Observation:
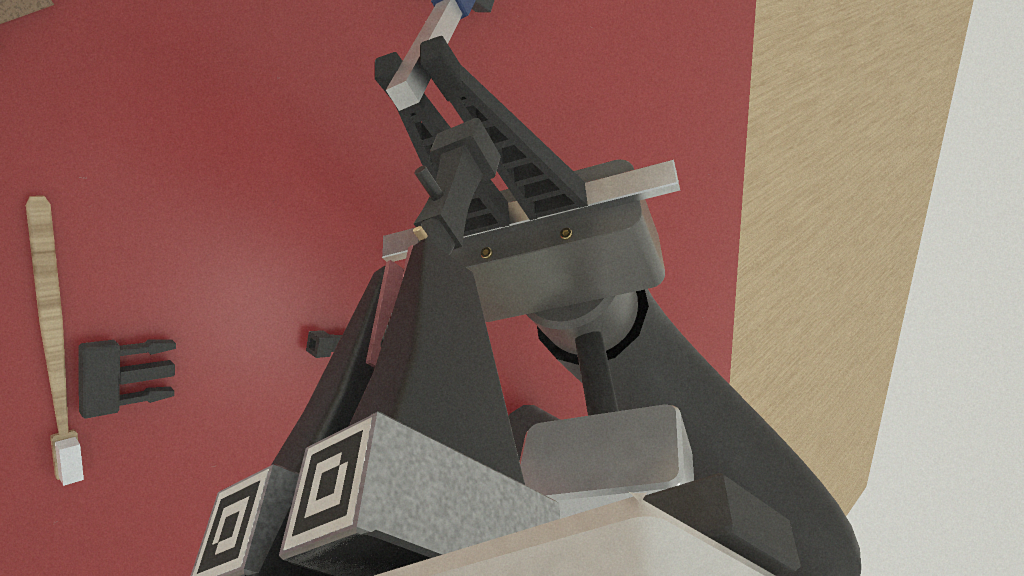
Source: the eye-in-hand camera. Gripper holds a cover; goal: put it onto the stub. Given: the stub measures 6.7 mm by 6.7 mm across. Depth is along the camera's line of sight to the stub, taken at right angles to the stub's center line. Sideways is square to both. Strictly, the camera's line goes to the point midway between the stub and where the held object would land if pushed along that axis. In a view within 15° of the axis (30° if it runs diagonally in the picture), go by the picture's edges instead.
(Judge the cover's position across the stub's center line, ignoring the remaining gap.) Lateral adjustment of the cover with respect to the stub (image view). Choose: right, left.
Left

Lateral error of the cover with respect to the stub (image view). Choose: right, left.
Right

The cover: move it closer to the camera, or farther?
Closer

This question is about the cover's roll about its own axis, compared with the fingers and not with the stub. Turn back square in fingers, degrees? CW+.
-14.2°

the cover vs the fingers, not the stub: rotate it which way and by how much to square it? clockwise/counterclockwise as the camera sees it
counterclockwise, 14.2°

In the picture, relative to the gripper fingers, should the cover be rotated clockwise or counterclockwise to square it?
It should be rotated counterclockwise.
